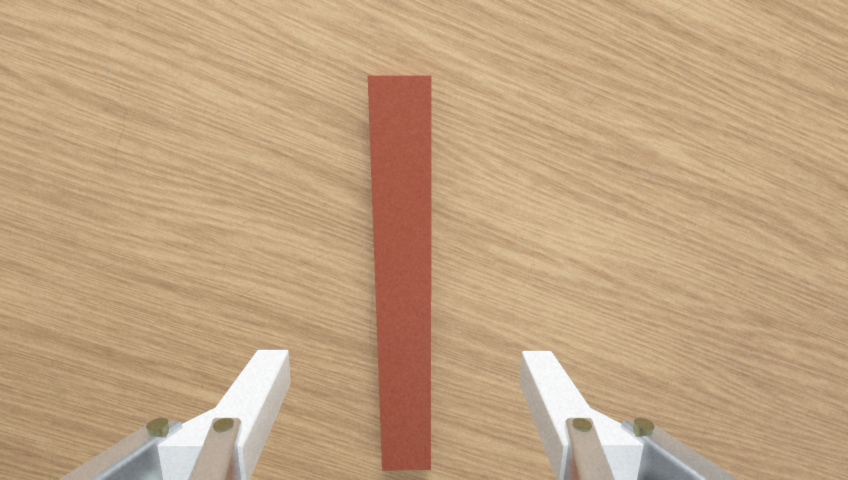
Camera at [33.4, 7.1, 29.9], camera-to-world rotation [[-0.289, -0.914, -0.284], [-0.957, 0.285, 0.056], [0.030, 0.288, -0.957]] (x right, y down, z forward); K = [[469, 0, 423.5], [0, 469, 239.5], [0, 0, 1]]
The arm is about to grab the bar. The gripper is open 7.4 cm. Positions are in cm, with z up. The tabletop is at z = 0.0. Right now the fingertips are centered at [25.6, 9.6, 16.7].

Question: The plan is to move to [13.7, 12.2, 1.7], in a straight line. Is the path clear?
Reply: Yes
